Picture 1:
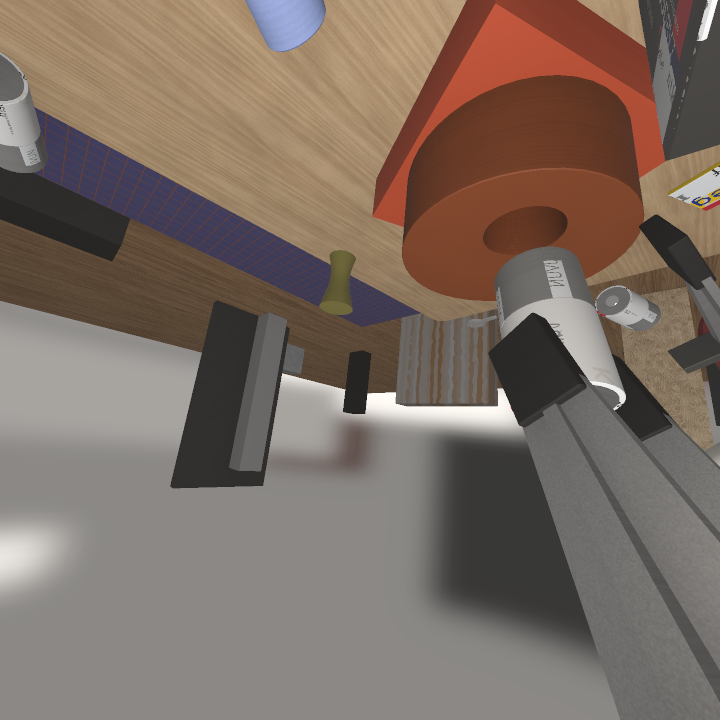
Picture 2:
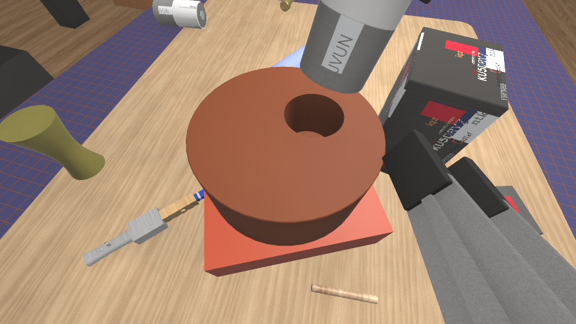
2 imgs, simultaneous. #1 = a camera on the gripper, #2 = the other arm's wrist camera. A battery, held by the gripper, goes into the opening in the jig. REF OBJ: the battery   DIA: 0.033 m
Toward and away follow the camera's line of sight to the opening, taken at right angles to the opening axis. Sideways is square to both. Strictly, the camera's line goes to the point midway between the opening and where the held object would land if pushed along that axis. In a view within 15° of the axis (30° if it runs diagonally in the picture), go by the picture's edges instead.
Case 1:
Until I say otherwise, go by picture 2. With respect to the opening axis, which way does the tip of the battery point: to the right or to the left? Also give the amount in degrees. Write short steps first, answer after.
Tip at [331, 74]
30 mm back along its center line: [361, 4]
If it were straight, that would be at [346, 6]
The difference has a component of 15.5 px to the right
At about 2.6 px/mm, that's 15.5 / 2.6 = 6.0 mm
Its rear end leans asin(6.0 / 30) = 12° that way, so its tip points to the left
=> 12° left

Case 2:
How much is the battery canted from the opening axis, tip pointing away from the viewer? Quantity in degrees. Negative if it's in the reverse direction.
-13

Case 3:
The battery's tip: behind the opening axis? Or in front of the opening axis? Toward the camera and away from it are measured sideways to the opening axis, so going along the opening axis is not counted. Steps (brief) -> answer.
Picture 2: tip at [331, 74], opening at [314, 114]
Picture 1: tip at [534, 277], opening at [523, 233]
Let g be the gap along the axis, d the offset away from picture 2's camera, and s the offset to the right in picture 2
s ≈ 5.2 mm
In picture 2 it looks 20.0 mm out along the axis: 0.71 g + 0.71 d - 0.02 s = 20.0
In picture 1 it looks 19.1 mm out along the axis: 0.82 g - 0.54 d - 0.2 s = 19.1
Solving: g = 26.1 mm, d = 2.3 mm
=> behind

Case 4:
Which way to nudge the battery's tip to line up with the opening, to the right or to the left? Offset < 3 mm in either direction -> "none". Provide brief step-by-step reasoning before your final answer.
Tip at [331, 74], opening at [314, 114]
Gap along the axis ≈ 26.2 mm
Pushed straight in, it lands at [323, 113]
Its miss has a component of 8.8 px to the right
Scale that way ≈ 1.7 px/mm
Offset = 8.8 / 1.7 = 5.2 mm
=> left
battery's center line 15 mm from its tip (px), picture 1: [540, 303]
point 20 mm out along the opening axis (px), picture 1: [524, 270]
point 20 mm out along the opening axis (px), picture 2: [318, 86]
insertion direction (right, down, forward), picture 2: [-0.02, 0.54, 0.84]
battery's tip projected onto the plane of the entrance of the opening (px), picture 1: [532, 226]

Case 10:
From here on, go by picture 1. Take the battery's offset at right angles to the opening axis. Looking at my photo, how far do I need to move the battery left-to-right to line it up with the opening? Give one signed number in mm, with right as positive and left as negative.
-4.1 mm
